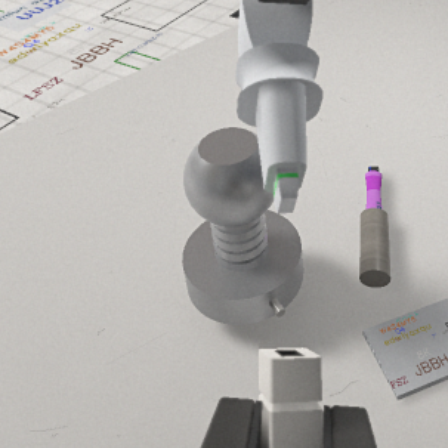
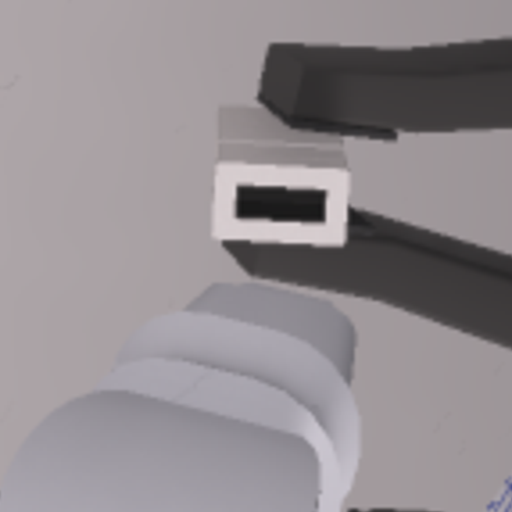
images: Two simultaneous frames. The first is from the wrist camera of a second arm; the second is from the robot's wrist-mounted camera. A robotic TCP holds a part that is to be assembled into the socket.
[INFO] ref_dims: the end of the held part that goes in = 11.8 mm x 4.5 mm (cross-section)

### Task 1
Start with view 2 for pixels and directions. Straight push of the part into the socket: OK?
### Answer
Not yet. Swing the part's back end 15 deg to the right, pivoting on its tip. Roll it 3 deg anticlockwise, as seen from its back end. Then push it straight in.
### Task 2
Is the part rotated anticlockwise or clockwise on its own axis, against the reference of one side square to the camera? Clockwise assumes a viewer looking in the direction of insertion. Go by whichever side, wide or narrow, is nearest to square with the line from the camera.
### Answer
Anticlockwise
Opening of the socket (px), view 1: (288, 352)
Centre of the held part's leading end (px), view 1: (287, 206)
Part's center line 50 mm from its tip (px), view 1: (273, 21)
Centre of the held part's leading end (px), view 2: (288, 305)
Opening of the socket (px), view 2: (280, 204)
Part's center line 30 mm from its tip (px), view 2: (218, 446)
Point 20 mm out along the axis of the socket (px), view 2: (285, 270)
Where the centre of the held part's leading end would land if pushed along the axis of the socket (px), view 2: (280, 204)
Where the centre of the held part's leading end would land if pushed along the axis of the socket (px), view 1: (288, 352)
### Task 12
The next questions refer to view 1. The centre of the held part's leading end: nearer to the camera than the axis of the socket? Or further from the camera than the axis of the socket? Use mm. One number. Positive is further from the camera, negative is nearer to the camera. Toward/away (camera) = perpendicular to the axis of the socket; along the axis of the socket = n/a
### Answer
0.0
